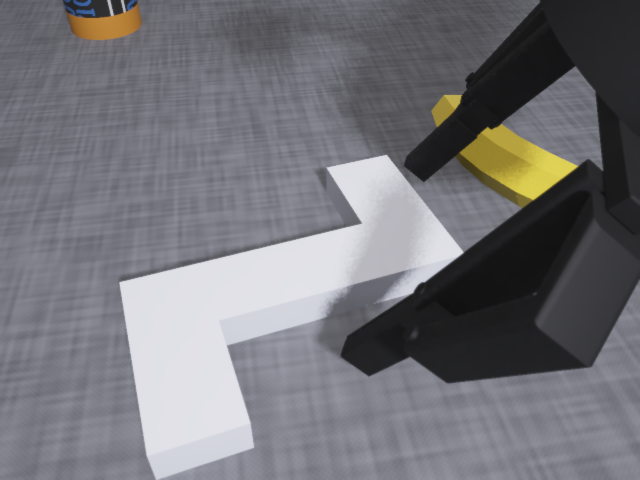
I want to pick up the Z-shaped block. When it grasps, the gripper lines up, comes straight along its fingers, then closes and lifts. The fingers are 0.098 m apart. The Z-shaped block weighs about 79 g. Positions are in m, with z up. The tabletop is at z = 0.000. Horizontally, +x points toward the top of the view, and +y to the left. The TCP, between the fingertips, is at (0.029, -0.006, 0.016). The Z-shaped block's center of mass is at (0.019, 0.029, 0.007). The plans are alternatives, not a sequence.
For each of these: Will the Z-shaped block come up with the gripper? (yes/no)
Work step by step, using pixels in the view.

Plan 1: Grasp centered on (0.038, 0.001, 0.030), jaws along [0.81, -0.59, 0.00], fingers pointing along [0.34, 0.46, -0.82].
Open fingertips: (290, 276) and (433, 144)
Their height above the table: 0.030 m
Way in: clear.
Between the pads: nothing. They close 0.015 m short of it.
Answer: no

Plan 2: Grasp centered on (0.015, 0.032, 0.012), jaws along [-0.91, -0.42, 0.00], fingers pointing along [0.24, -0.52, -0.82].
Open fingertips: (245, 203) and (350, 382)
Their height above the table: 0.012 m
Way in: clear.
The fingers overlap it by 0.007 m from their tips.
Width at the pads: 0.030 m
Once gripped, the pads press on it about 5° from head-on.
Weight: about 79 g
Center of mass: (297, 281)
The pads can hold that.
Answer: yes
